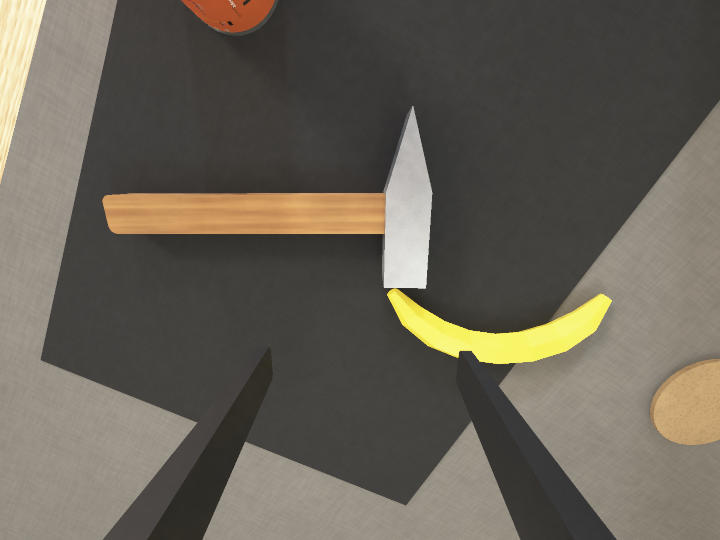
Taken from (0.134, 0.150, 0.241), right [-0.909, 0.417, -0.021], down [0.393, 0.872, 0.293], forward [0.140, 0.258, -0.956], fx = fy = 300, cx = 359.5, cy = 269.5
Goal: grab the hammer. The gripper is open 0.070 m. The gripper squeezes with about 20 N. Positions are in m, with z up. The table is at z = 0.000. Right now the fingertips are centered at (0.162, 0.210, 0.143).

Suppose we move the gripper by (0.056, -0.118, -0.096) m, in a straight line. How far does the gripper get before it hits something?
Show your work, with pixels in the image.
Path of the gripper's tip: (364, 363) to (200, 148)
Height above the table: 0.143 m to 0.047 m
Nothing is in the way.
Answer: All the way

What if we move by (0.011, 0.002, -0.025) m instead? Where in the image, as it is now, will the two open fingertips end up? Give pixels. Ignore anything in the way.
(269, 341) and (419, 344)

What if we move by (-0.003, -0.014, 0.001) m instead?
(259, 328) and (453, 332)

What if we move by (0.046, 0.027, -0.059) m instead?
(258, 366) and (372, 368)

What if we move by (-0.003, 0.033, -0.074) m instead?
(335, 333) and (445, 335)
